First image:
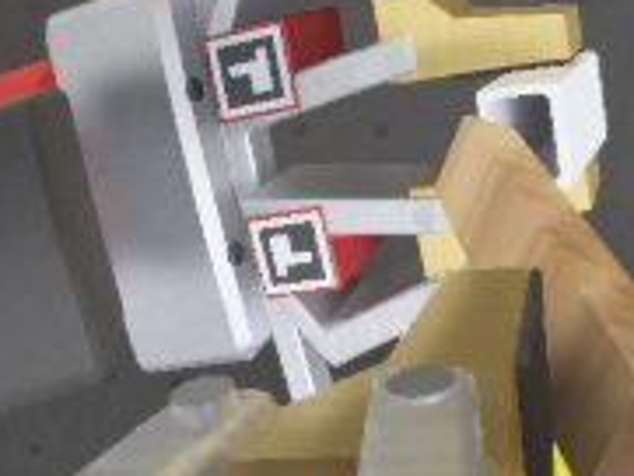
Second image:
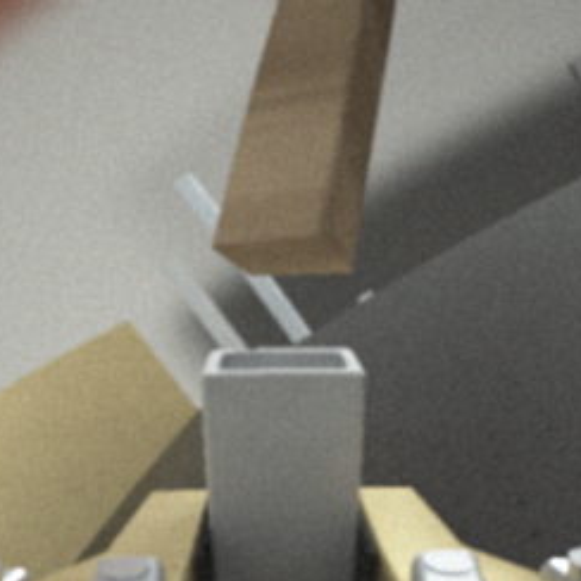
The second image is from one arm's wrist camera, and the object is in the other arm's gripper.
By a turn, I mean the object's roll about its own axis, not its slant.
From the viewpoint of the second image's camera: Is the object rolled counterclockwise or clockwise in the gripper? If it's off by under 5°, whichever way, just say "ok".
Counterclockwise
